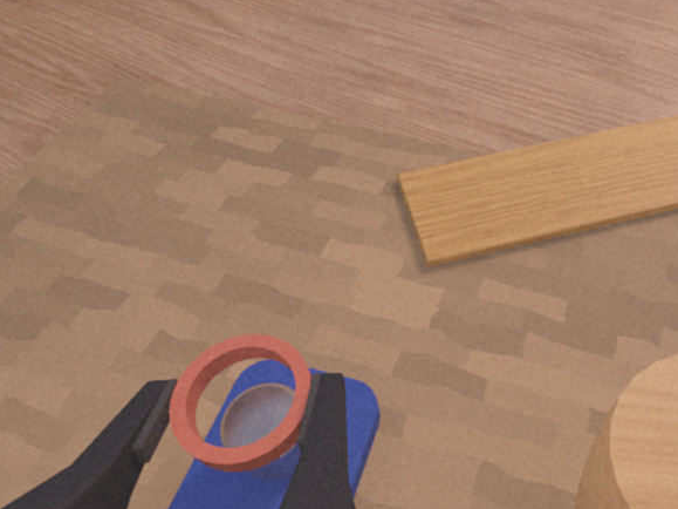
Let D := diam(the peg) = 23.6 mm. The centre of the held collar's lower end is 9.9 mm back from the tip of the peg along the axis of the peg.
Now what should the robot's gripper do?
It's lined up and straight, so push it straight on.
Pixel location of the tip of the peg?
[261, 419]
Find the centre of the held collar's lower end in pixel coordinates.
[249, 404]
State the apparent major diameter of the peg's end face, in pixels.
79
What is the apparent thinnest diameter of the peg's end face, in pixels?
65
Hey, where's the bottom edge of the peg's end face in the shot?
[254, 456]
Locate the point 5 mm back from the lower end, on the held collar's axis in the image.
[242, 396]
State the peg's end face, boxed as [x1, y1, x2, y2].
[224, 386, 298, 456]
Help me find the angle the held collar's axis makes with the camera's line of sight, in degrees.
31
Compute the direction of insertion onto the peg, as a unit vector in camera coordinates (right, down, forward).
[0.02, 0.57, 0.82]
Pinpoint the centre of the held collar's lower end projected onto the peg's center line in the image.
[250, 405]
